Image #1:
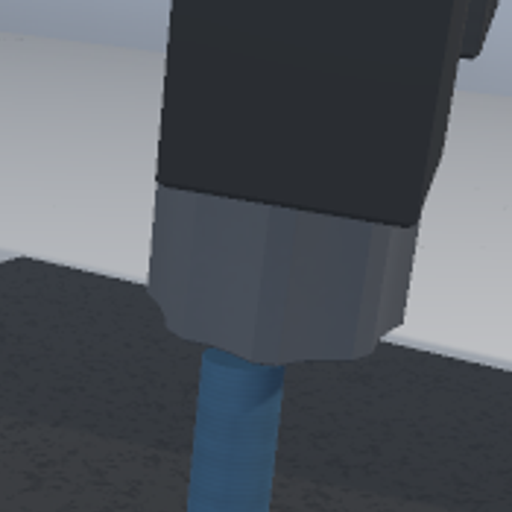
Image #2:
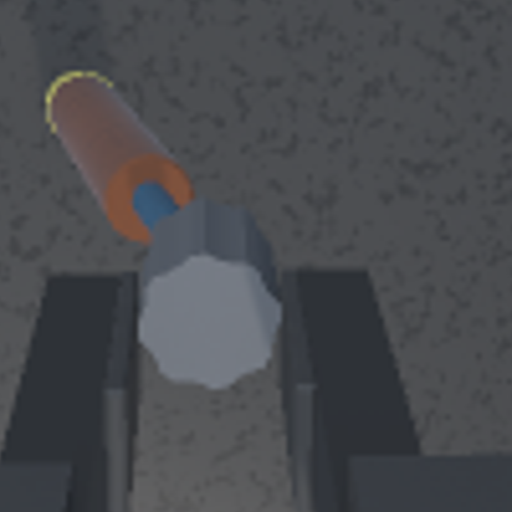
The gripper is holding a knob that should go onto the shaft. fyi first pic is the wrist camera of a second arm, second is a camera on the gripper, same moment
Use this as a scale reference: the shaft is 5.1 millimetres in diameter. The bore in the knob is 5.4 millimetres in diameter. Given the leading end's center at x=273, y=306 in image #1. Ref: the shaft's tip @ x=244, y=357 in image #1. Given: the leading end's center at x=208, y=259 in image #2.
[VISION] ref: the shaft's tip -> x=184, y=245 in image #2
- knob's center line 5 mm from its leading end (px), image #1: x=282, y=234
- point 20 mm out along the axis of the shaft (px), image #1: x=279, y=29
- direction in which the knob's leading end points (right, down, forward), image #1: [-0.01, 0.86, 0.51]
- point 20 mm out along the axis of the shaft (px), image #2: x=221, y=297
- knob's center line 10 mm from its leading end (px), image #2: x=208, y=289
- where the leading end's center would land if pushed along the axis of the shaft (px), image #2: x=203, y=252
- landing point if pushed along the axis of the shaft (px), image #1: x=268, y=350
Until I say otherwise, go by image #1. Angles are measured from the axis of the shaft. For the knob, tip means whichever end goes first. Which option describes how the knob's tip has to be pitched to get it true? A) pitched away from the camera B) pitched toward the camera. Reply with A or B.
B
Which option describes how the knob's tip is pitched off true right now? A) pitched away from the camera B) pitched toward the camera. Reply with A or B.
A
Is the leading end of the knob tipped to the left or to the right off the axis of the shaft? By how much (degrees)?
1° left
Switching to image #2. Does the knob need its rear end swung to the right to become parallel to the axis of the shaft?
yes
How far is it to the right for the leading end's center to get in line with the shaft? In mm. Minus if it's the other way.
-2.4
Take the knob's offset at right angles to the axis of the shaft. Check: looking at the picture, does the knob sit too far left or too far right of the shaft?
Too far right
